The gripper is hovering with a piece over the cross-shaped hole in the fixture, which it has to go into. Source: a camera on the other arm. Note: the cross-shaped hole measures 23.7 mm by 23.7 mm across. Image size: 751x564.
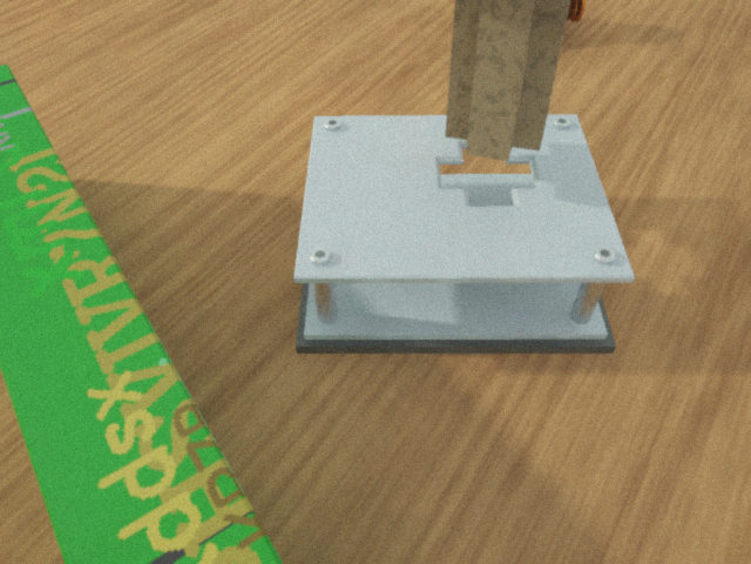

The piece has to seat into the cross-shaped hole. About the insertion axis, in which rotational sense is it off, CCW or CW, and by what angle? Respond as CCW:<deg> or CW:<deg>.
CW:17
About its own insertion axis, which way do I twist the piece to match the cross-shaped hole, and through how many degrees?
Counterclockwise, through 17 degrees.
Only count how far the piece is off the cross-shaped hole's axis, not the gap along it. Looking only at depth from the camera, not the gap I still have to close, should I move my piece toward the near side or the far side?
Toward the near side.
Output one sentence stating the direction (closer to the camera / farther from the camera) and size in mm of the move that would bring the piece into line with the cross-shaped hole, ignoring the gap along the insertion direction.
Move it 1.9 mm closer to the camera.
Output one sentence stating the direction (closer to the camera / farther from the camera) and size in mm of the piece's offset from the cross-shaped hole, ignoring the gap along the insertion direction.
The piece is 1.9 mm farther from the camera.
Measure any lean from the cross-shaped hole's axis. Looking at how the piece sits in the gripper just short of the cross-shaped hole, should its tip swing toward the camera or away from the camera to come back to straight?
Its tip should swing 6° away from the camera.
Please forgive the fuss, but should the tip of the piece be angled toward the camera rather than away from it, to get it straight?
No
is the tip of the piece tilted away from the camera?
no
